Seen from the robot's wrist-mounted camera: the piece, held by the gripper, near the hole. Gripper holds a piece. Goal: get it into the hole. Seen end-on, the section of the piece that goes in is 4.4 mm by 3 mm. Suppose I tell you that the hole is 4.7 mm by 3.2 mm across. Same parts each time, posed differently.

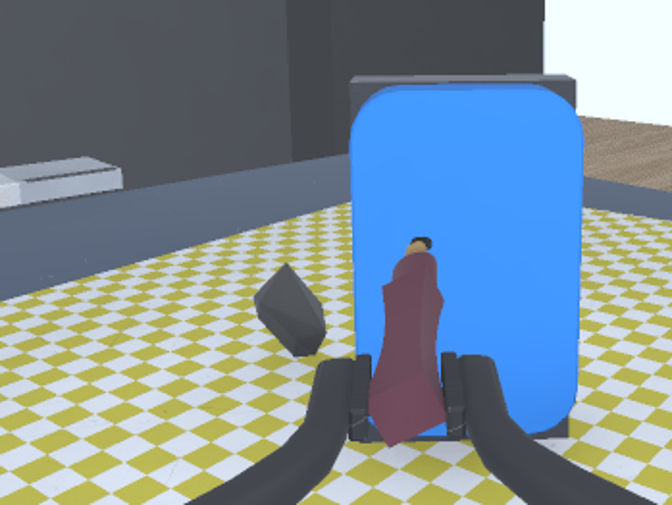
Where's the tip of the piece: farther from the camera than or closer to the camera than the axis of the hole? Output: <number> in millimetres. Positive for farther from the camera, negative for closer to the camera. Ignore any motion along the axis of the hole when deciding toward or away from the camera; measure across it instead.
-2.3
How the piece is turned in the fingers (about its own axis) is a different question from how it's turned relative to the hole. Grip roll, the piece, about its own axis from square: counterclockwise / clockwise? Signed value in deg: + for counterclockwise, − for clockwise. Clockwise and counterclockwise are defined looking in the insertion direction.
+26.3
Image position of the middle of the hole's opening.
(421, 244)

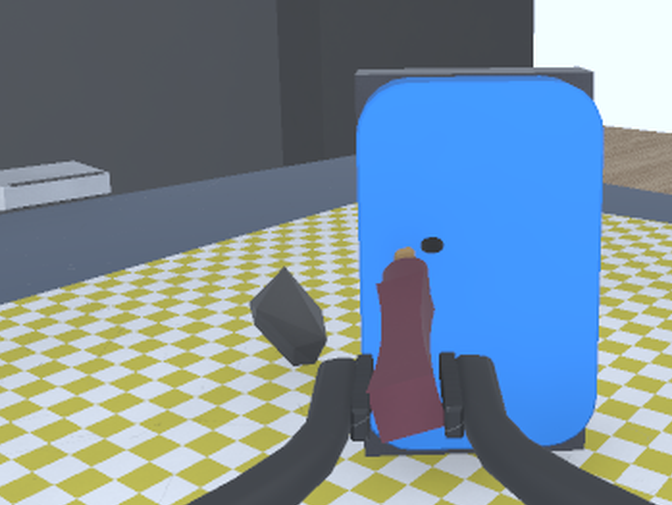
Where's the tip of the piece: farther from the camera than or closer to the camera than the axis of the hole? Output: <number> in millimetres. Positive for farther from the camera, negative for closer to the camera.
+1.2
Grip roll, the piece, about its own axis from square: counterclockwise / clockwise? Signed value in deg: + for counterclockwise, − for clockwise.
+14.9
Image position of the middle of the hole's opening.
(432, 245)

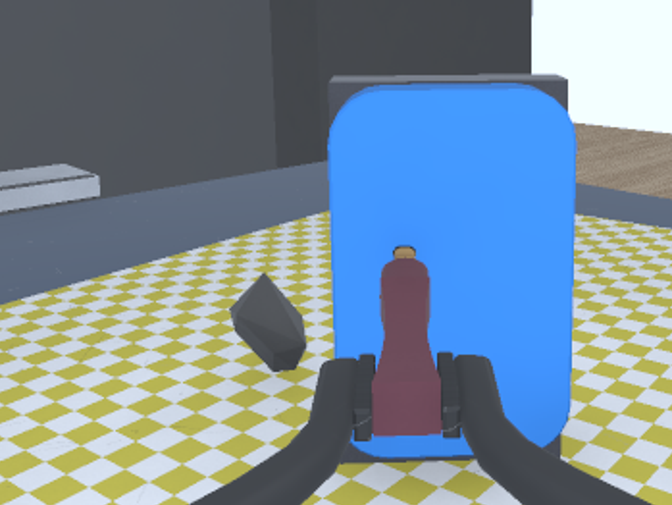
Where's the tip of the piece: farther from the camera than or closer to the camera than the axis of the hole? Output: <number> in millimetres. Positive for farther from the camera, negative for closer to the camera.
0.0
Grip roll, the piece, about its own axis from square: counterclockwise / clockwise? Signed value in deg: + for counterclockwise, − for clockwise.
0.0
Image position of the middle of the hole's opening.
(404, 253)
